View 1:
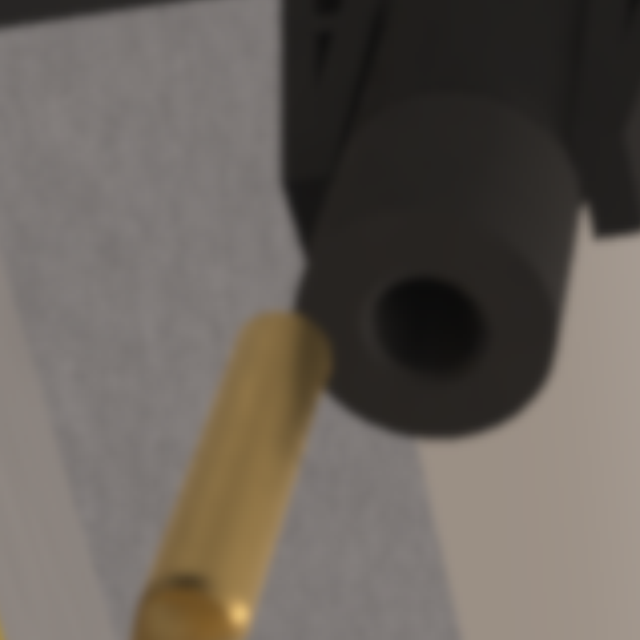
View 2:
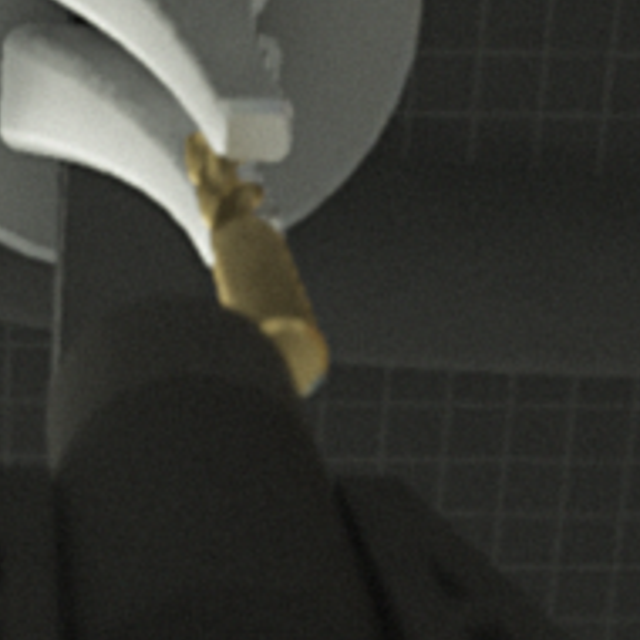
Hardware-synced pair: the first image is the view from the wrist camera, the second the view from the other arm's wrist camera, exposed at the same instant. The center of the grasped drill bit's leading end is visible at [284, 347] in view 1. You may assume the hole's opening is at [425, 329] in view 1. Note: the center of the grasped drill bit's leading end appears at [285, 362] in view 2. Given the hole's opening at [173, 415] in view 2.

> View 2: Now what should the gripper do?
Move the grasped drill bit 9 mm left. Then slide it straight in.
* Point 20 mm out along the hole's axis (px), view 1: [380, 505]
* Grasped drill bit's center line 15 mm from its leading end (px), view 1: [239, 481]
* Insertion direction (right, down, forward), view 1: [0.07, -0.63, 0.78]
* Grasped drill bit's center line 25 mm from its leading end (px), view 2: [252, 263]
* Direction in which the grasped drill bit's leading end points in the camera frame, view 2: [0.02, 0.18, -0.98]
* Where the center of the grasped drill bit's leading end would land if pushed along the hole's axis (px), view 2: [292, 383]
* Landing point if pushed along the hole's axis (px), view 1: [296, 312]
